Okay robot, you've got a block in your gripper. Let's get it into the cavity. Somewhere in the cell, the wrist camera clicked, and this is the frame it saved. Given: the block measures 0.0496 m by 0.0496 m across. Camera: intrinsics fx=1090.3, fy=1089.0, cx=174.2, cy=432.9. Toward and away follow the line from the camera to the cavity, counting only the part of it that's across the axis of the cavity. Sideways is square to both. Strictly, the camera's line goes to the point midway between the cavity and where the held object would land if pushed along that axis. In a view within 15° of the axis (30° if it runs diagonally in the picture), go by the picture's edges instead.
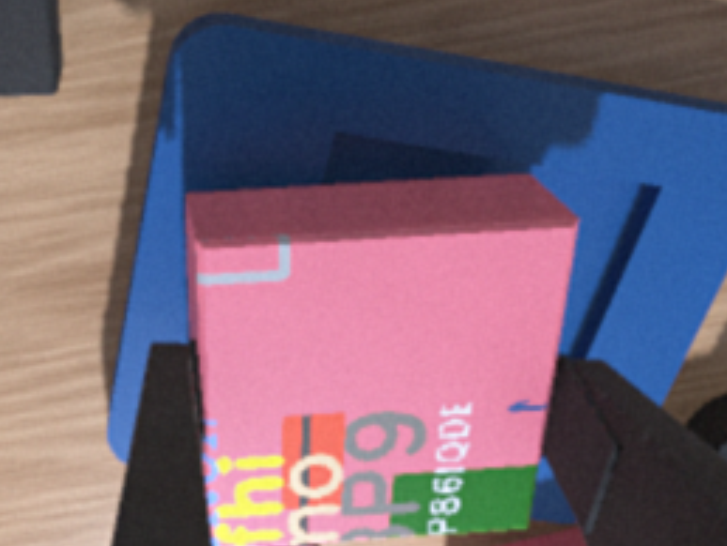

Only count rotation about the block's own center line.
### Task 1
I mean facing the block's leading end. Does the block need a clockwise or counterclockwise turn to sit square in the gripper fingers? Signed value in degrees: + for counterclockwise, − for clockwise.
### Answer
5

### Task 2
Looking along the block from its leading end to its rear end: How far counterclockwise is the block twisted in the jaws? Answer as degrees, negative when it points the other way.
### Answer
-5
